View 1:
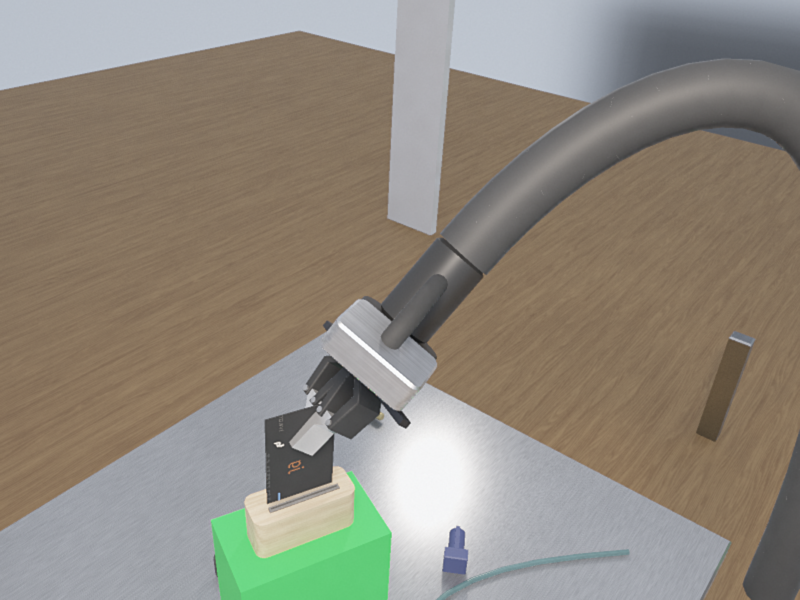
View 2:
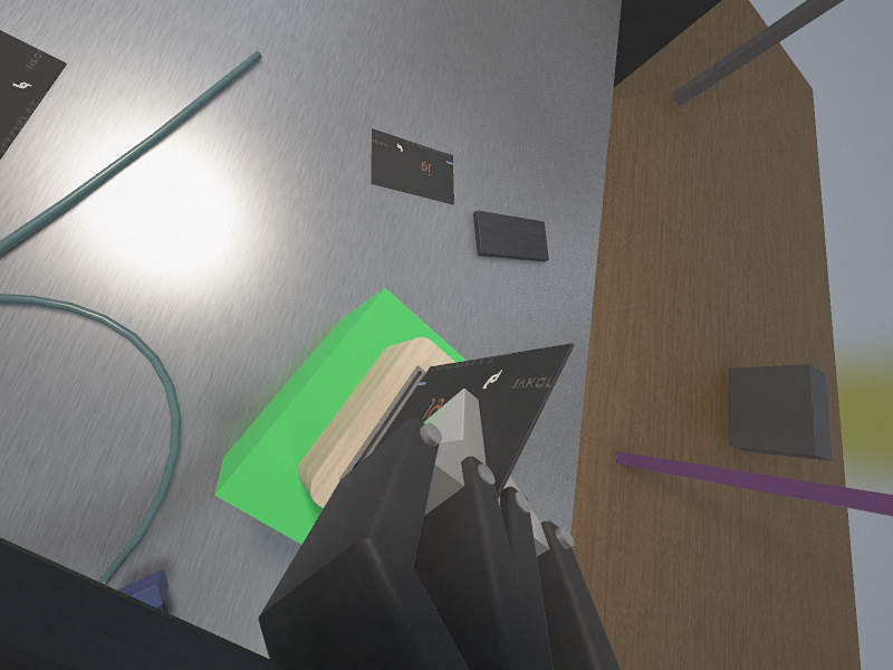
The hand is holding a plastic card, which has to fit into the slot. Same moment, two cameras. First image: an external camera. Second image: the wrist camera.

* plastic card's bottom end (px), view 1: (300, 493)
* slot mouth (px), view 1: (304, 497)
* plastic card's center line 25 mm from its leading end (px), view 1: (300, 470)
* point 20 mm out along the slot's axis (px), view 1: (304, 478)
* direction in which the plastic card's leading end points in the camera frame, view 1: [-0.08, 0.83, 0.55]
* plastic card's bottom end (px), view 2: (396, 417)
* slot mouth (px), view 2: (386, 421)
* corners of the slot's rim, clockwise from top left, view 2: (418, 371), (421, 373), (350, 479), (346, 477)
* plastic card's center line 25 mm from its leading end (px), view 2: (419, 421)
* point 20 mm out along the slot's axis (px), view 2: (404, 425)
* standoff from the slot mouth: 5.0 mm
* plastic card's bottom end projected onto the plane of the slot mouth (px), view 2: (392, 416)
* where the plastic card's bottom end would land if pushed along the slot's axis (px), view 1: (300, 497)
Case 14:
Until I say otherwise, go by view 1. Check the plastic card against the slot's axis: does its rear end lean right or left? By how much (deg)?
2° right
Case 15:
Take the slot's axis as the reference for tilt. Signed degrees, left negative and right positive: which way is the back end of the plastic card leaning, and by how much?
+2°
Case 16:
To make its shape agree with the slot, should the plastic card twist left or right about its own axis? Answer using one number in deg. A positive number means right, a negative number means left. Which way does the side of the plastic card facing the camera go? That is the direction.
0
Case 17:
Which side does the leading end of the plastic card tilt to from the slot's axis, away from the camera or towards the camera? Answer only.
away
